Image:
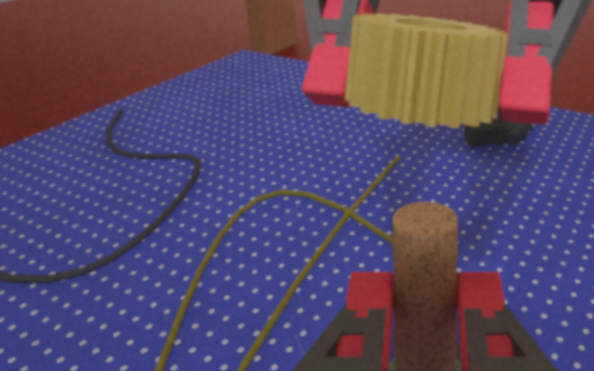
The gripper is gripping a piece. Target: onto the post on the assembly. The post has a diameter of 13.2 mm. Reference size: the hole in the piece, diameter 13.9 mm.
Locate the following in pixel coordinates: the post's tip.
(425, 218)
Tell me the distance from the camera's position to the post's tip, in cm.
11.4 cm
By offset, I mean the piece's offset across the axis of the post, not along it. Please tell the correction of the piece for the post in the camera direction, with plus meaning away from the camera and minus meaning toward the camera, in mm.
-1.1 mm
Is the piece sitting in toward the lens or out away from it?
out
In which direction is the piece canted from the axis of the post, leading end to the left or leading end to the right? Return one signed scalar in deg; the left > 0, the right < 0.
+7
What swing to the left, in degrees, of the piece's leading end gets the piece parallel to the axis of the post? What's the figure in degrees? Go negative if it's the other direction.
-7
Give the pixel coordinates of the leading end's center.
(421, 104)
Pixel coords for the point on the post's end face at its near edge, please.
(425, 238)
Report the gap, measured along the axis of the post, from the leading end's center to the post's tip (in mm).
24.0 mm
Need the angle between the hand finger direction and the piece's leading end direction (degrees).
34°
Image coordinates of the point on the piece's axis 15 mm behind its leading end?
(430, 28)
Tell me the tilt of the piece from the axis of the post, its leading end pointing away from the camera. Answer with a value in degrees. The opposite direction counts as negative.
-6
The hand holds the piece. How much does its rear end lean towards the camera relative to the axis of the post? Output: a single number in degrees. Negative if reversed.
-6
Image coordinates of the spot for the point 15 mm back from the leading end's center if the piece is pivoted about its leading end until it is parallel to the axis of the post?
(421, 28)
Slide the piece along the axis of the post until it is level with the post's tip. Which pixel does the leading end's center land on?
(421, 215)
